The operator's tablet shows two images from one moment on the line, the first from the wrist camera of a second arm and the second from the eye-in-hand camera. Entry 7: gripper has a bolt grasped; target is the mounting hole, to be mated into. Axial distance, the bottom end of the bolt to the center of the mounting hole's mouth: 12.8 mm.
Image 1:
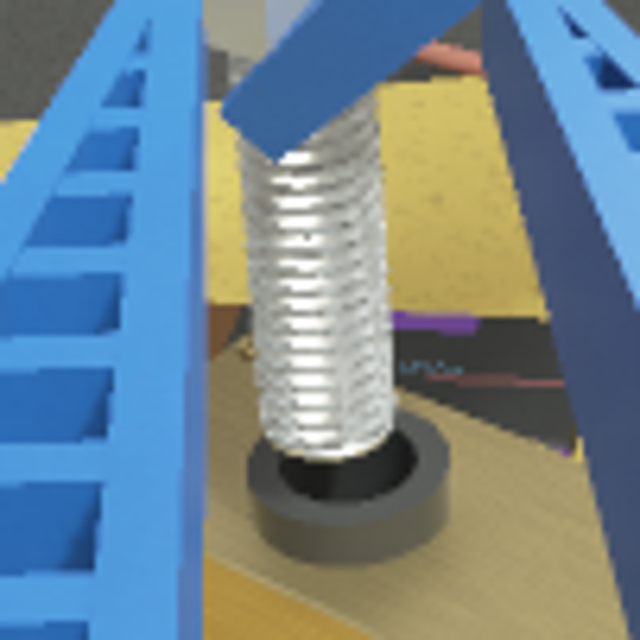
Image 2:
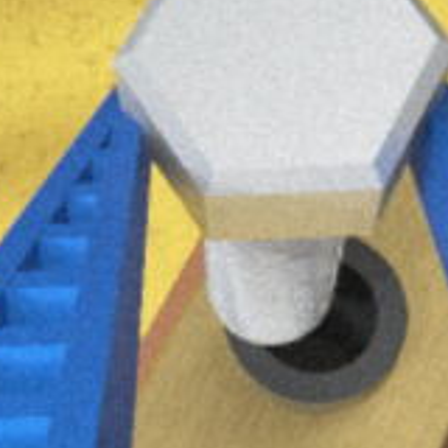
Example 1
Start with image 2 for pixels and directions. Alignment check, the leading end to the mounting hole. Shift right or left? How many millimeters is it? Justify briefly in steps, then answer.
Leading end at [270, 287], mounting hole at [316, 313]
Gap along the axis ≈ 12.8 mm
Pushed straight in, it lands at [269, 312]
Its miss has a component of 46.6 px left
Scale that way ≈ 5.96 px/mm
Offset = 46.6 / 5.96 = 7.8 mm
=> Right, 7.8 mm
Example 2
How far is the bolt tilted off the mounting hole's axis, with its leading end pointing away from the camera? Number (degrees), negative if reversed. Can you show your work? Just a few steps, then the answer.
Leading end at [270, 287]
50 mm back along its center line: [278, 166]
If it were straight, that would be at [275, 157]
The difference has a component of 8.3 px closer to the camera
At about 7.31 px/mm, that's 8.3 / 7.31 = 1.1 mm
Its back end leans asin(1.1 / 50) = 1° that way, so its leading end points farther from the camera
=> 1
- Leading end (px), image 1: [328, 422]
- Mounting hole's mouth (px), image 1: [348, 461]
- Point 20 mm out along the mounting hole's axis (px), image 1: [337, 351]
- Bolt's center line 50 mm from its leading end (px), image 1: [306, 117]
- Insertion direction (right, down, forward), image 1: [0.09, 0.86, 0.51]
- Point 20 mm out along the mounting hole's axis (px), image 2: [321, 273]
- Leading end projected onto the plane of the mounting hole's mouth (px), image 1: [335, 492]
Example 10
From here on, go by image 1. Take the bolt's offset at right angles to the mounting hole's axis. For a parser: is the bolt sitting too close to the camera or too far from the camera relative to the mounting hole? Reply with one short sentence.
It is too close to the camera.
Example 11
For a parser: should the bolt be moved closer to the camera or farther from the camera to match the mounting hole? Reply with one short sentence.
It should be moved farther from the camera.
